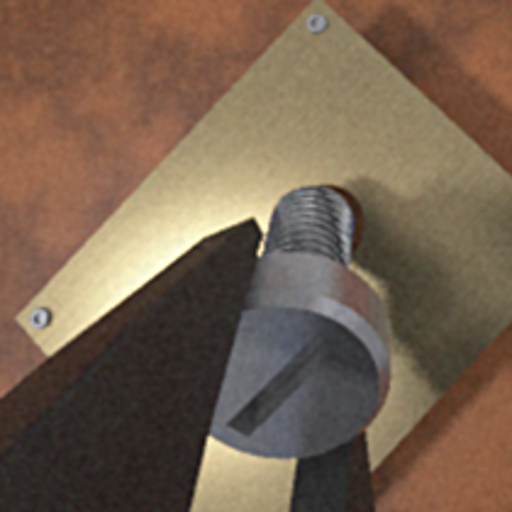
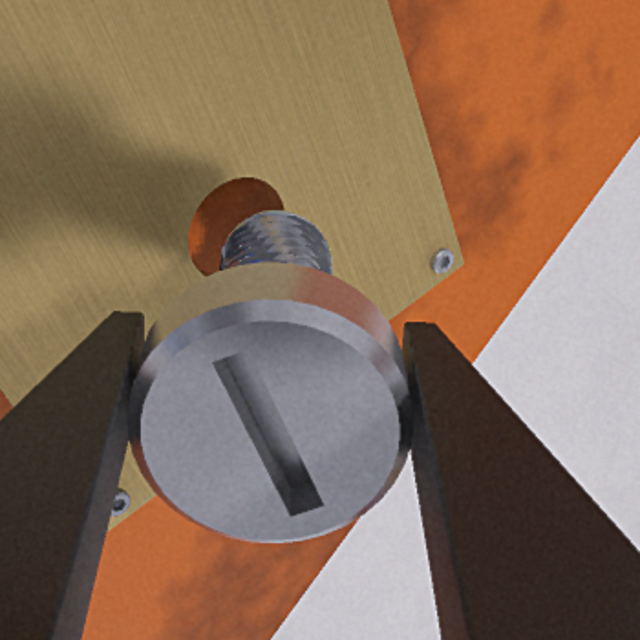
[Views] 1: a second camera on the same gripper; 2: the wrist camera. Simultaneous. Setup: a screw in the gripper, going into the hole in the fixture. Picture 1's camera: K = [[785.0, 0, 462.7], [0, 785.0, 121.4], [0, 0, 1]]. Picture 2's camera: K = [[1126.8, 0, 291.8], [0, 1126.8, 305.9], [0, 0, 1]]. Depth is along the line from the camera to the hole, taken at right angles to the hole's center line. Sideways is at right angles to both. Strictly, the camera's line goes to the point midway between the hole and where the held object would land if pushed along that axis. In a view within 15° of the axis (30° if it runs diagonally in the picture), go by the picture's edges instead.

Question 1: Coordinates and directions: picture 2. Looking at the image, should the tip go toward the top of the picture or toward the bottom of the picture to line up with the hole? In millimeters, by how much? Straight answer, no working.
Up, 0.2 mm
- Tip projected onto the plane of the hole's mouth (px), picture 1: (327, 220)
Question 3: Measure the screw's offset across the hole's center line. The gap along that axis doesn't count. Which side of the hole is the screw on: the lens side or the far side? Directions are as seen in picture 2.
the far side
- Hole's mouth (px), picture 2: (237, 230)
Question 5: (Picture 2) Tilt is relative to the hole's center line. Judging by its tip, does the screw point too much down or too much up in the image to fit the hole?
up
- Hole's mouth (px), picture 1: (325, 224)
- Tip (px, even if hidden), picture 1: (312, 219)
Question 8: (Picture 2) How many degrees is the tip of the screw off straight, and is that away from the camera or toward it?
26.9°, away from the camera
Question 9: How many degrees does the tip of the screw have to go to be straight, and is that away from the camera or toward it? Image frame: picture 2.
26.9°, toward the camera
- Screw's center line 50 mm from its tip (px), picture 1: (287, 358)
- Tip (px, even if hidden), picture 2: (276, 259)
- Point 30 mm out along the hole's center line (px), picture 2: (329, 295)
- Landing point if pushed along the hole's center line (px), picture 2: (241, 234)
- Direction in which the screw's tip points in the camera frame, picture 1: [-0.08, -0.40, 0.91]
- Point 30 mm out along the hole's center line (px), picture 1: (284, 224)
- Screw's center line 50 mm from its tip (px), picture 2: (271, 407)
